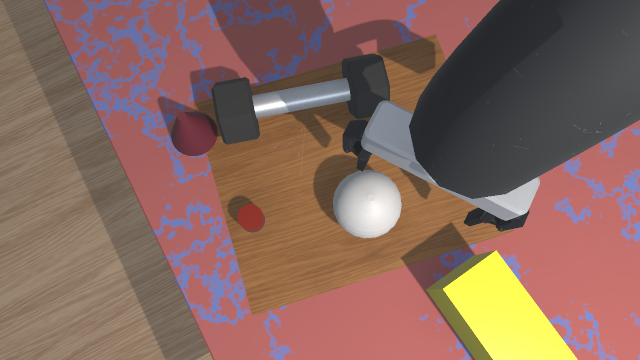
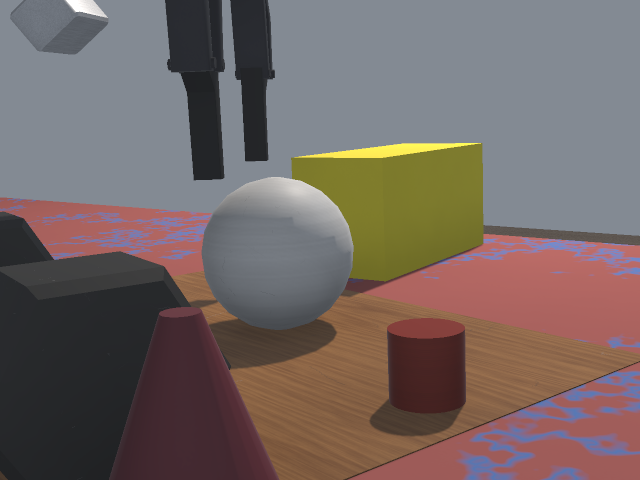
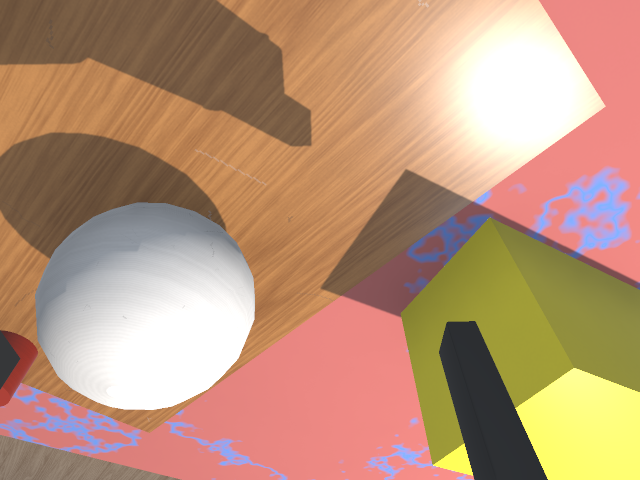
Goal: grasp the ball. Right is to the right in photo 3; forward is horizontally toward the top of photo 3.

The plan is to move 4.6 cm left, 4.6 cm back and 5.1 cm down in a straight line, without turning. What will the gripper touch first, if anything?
Nothing
